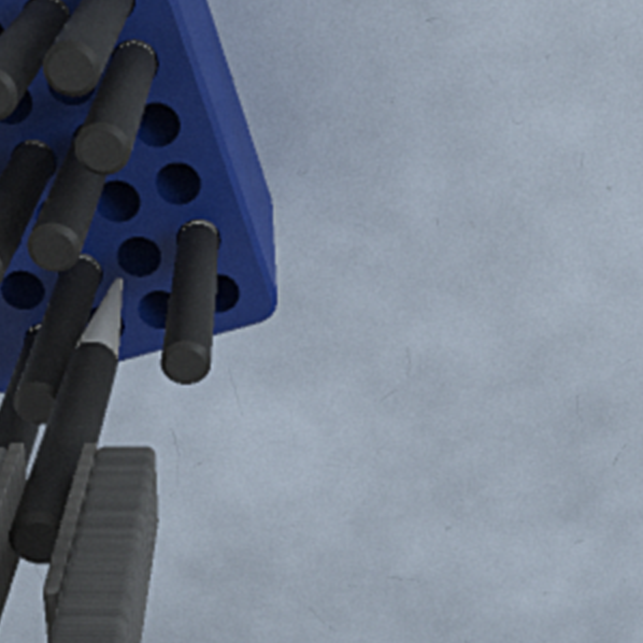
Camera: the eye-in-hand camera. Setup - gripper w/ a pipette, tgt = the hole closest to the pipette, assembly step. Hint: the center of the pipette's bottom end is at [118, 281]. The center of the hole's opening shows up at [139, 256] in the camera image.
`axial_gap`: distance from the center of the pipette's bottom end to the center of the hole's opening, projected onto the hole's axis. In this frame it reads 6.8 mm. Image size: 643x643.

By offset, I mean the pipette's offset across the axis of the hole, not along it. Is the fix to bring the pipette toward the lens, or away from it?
Toward the lens, 3.6 mm.
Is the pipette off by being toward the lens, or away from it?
Away from the lens, 3.6 mm.
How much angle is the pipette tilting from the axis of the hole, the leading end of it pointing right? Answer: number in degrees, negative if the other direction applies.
+1
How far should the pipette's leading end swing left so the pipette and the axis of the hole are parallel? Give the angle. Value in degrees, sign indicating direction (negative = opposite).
+1
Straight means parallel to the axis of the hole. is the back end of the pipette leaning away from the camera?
no
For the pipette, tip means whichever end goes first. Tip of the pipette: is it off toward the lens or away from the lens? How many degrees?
Away from the lens, 2°
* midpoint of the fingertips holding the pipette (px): [57, 482]
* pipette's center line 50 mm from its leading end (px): [83, 398]
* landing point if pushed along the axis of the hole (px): [121, 268]
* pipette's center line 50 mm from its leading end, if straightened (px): [87, 408]
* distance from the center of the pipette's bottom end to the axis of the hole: 4.8 mm
